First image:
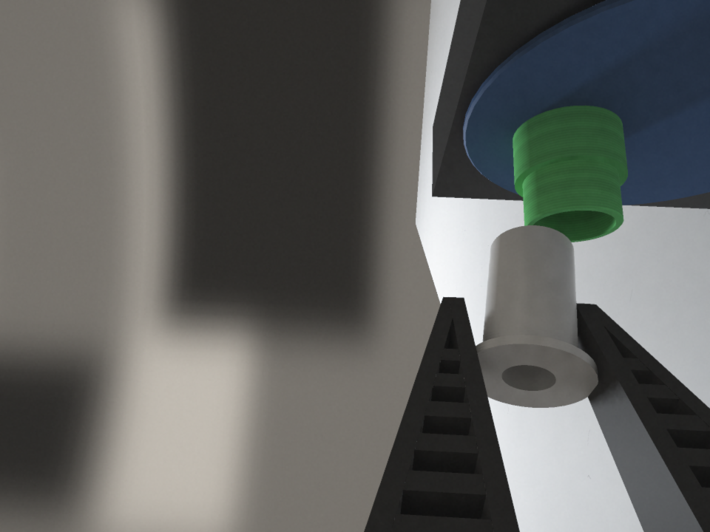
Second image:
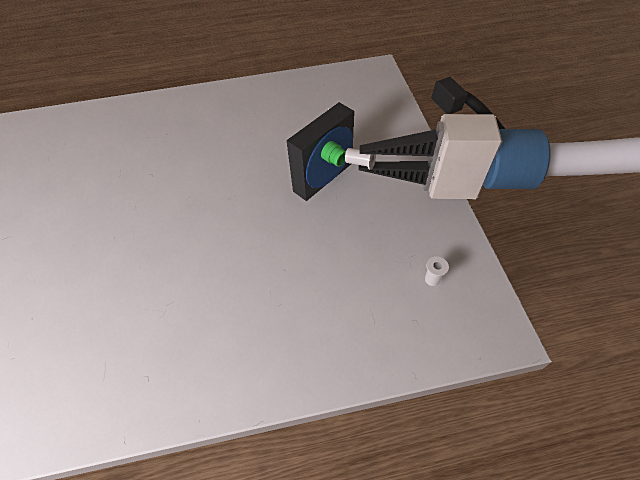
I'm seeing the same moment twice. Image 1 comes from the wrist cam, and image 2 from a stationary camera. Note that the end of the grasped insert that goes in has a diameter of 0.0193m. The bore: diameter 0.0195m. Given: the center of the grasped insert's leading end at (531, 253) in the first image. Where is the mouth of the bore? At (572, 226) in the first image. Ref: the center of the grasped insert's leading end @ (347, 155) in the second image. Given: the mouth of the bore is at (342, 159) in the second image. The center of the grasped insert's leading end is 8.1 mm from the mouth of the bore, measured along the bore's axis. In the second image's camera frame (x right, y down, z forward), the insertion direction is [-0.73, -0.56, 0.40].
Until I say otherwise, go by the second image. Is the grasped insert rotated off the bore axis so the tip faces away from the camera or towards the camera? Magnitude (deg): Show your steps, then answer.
If it were straight, the grasped insert would be seen about 63° from end-on
It's seen about 69° from end-on
Its rear end leans 69 - 63 = 6° away from the camera, so its tip points towards the camera
Answer: towards, 6°

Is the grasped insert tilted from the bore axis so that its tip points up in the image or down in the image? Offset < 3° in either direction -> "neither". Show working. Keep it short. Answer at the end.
Tip at (347, 155)
30 mm back along its center line: (369, 158)
If it were straight, that would be at (365, 166)
The difference has a component of 8.8 px up in the image
At about 0.81 px/mm, that's 8.8 / 0.81 = 10.9 mm
Its rear end leans asin(10.9 / 30) = 21° that way, so its tip points down in the image
Answer: down

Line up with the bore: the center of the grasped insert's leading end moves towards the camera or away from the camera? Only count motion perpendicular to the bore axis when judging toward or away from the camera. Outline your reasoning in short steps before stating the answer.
The second image: tip at (347, 155), bore at (342, 159)
The first image: tip at (531, 253), bore at (572, 226)
Let g be the gap along the axis, d the offset away from the second image's camera, and s the offset downward in the second image
s ≈ -8.0 mm
In the second image it looks 3.6 mm out along the axis: 0.89 g + 0.46 d = 3.6
In the first image it looks -9.7 mm across the axis (right is positive): 0.96 d + 0.27 s = -9.7
Solving: g = 8.1 mm, d = -7.9 mm
Answer: away
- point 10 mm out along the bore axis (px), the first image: (575, 264)
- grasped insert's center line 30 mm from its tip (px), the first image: (528, 361)
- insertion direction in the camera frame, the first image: [0.05, -0.95, 0.31]
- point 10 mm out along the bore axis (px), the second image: (347, 162)
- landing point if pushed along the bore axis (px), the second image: (343, 152)
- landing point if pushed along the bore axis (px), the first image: (529, 222)
